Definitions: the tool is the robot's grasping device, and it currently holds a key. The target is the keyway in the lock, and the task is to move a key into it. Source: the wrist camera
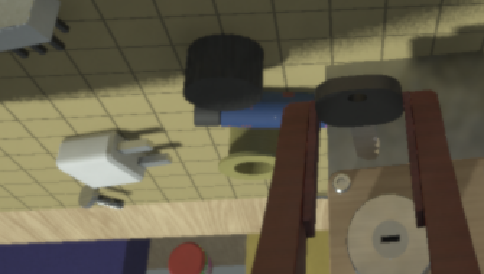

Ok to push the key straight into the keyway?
Yes. It's lined up and straight, so guide it straight in.
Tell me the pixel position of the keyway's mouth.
(390, 238)
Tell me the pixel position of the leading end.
(371, 155)
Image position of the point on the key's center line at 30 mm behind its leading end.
(359, 103)
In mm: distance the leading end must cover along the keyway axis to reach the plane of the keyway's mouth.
Unclear from nearly end-on: probably 70 to 96 mm. A side view would settle it.
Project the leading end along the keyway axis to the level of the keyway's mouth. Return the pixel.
(390, 238)
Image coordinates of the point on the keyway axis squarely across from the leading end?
(370, 155)
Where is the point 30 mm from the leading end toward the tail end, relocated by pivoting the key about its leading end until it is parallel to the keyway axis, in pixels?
(359, 104)
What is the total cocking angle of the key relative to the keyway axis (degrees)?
0.5°
